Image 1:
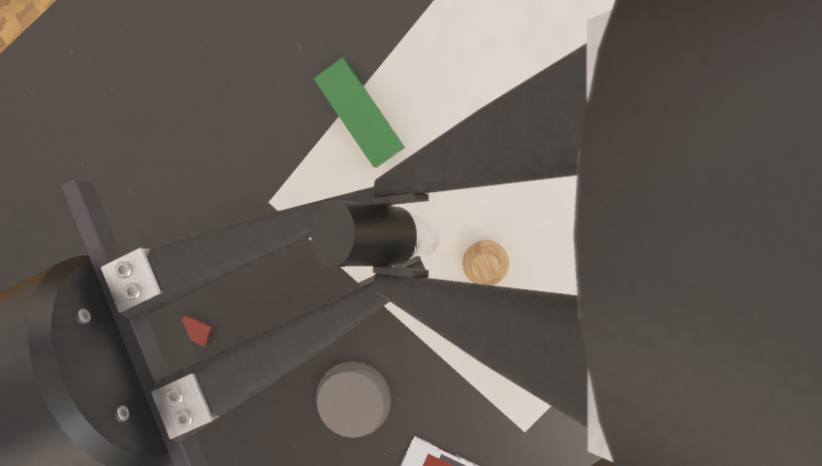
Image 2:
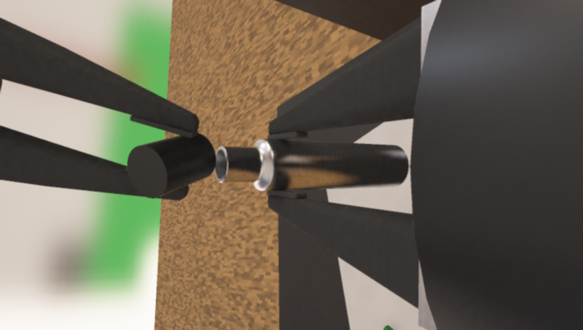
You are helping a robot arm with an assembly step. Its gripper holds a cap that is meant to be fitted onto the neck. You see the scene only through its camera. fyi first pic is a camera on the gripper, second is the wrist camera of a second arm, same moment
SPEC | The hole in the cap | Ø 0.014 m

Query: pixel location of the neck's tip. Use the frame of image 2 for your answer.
(220,164)

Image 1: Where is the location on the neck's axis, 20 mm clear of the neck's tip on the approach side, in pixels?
(359,234)

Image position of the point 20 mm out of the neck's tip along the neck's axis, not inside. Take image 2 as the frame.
(162,163)

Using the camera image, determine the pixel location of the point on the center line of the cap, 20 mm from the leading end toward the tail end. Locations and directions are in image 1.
(342,233)

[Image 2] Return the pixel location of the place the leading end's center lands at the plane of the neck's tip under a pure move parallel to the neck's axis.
(214,155)

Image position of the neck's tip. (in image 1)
(376,235)

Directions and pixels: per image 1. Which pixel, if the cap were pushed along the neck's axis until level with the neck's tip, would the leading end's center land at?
(399,236)

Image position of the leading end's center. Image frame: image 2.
(197,155)

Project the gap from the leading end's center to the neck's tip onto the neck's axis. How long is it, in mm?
6 mm

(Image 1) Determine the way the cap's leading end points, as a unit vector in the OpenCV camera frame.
[0.67, 0.03, 0.75]

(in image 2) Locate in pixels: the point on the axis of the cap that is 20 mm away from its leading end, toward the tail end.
(155,169)

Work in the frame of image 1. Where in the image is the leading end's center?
(395,236)

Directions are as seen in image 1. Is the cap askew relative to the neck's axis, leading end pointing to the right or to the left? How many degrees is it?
Right, 32.6°

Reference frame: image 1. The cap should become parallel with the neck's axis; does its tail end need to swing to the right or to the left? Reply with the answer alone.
Right
